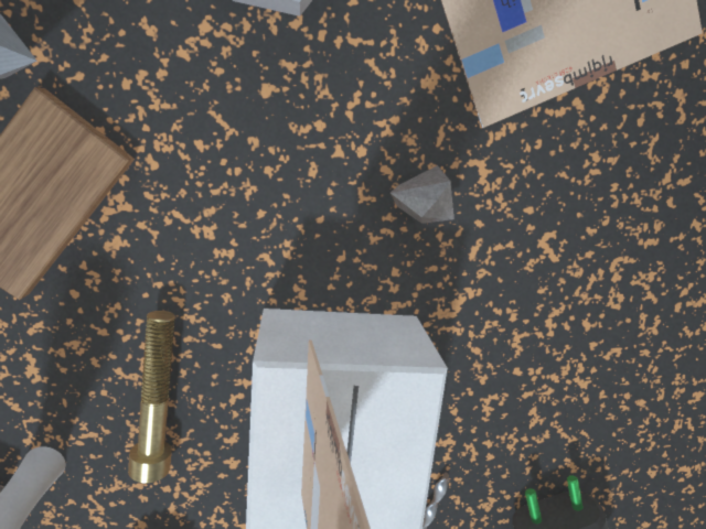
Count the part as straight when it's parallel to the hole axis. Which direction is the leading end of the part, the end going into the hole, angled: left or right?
left

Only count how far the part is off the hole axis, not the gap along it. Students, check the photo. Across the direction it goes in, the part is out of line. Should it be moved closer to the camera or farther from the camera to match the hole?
Farther

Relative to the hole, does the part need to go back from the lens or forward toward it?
Back from the lens, 18.4 mm.

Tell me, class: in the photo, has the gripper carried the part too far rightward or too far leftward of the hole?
It has carried it too far leftward.

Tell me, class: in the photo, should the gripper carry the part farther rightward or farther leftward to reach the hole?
It should carry it farther rightward.

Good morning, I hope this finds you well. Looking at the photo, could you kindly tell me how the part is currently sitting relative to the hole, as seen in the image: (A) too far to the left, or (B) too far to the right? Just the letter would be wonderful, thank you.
A
